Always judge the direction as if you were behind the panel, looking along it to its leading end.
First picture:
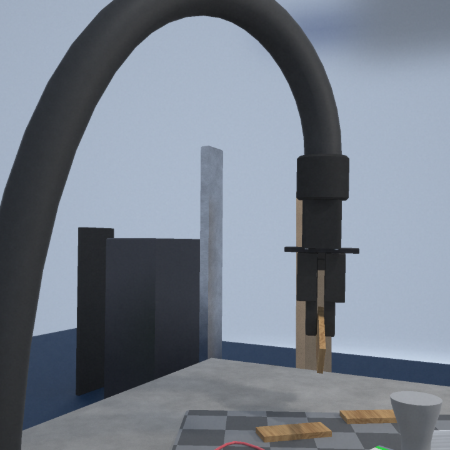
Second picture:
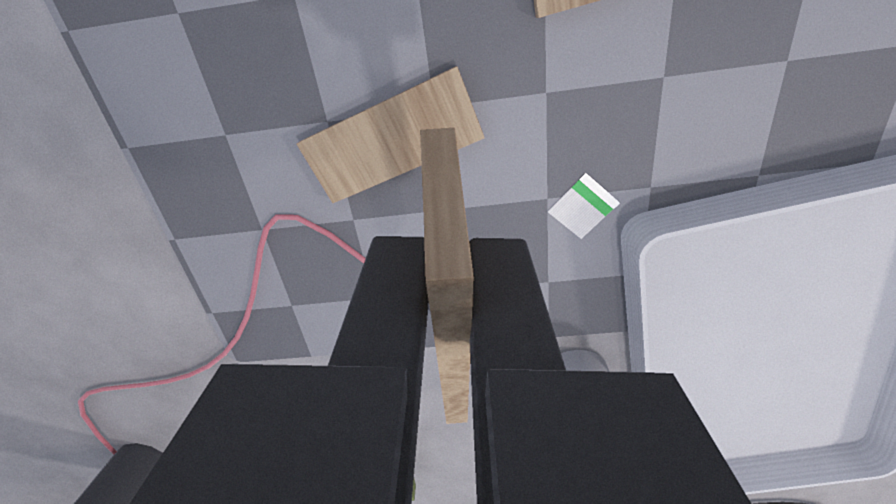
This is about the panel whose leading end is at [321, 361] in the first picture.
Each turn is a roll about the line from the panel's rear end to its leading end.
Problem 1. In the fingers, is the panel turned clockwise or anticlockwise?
Anticlockwise
